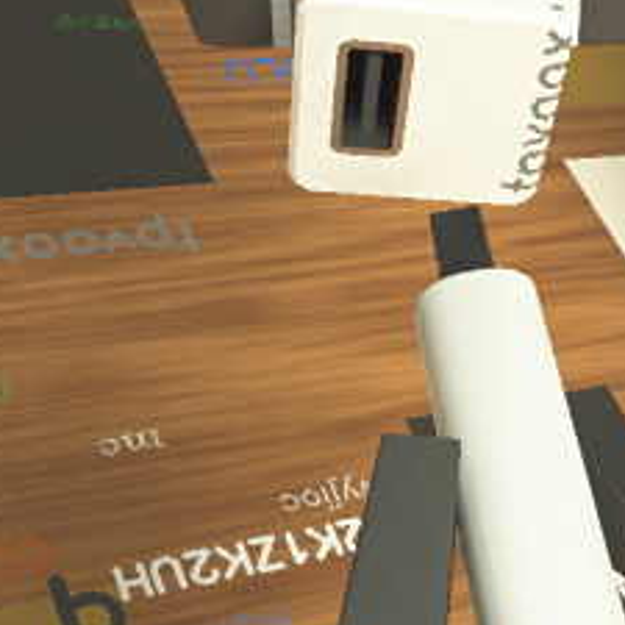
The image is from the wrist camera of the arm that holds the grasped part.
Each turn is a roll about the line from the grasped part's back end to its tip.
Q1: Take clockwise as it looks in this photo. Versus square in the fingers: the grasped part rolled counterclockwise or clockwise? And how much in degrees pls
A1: Counterclockwise, 7°
